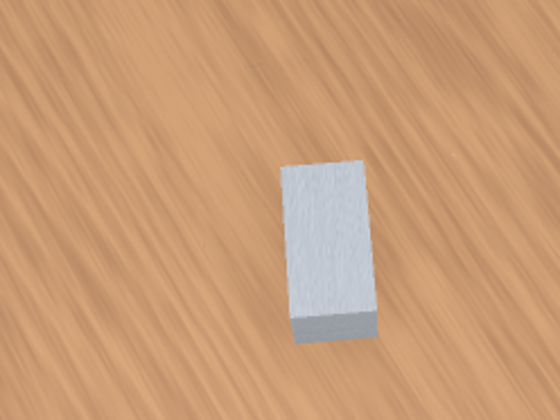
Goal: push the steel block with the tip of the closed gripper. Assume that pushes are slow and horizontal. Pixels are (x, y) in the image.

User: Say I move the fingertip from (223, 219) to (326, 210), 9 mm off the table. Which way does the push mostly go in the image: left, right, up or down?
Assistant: right

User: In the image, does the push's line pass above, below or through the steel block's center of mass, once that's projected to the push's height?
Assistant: Above it

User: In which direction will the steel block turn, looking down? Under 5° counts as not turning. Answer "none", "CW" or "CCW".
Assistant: CW
